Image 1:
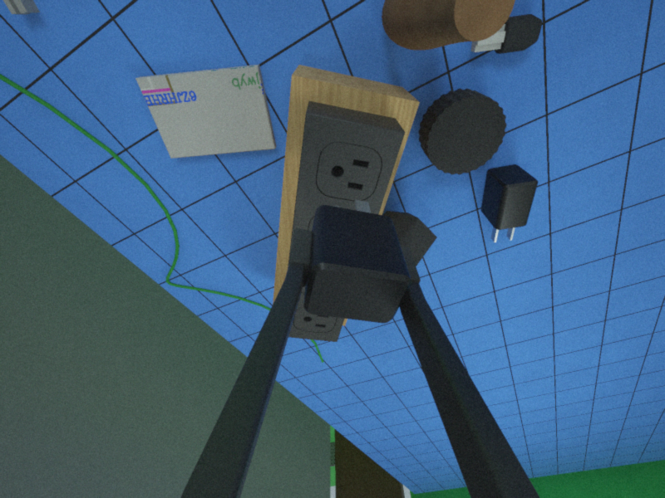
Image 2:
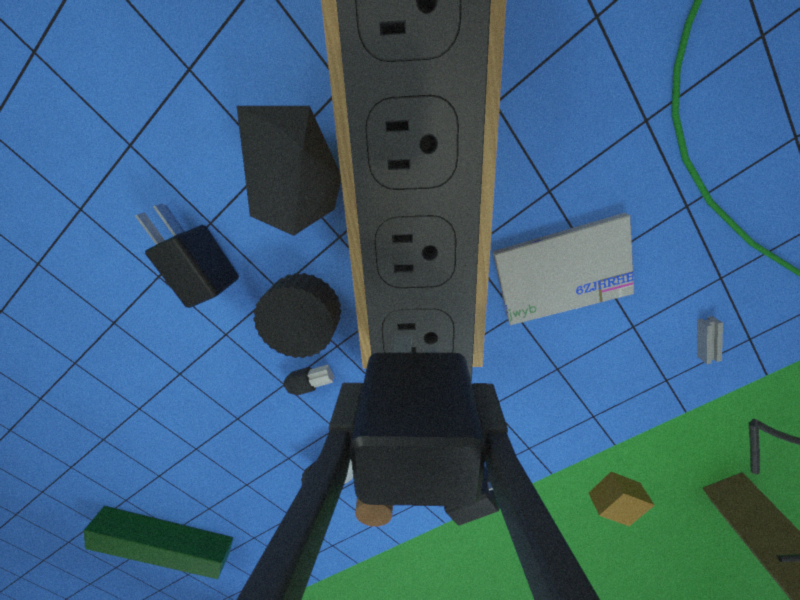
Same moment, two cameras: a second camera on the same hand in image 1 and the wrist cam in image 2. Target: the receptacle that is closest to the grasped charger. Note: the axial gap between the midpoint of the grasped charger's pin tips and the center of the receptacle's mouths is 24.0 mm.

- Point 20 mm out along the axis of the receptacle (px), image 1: (350, 190)
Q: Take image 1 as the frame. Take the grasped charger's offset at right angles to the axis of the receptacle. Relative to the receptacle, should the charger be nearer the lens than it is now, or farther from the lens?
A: Nearer
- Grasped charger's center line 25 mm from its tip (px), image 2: (417, 393)
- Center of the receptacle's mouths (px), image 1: (348, 173)
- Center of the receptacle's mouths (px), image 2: (418, 338)
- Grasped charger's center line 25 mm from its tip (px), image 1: (350, 242)
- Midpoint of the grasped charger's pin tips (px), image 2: (417, 350)
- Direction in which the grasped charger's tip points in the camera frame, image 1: [-0.01, -0.62, 0.78]
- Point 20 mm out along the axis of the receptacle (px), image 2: (418, 363)
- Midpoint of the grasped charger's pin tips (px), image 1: (347, 211)
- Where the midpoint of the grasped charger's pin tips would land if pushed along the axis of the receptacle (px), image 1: (345, 189)
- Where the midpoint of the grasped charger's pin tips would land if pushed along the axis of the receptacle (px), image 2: (416, 321)
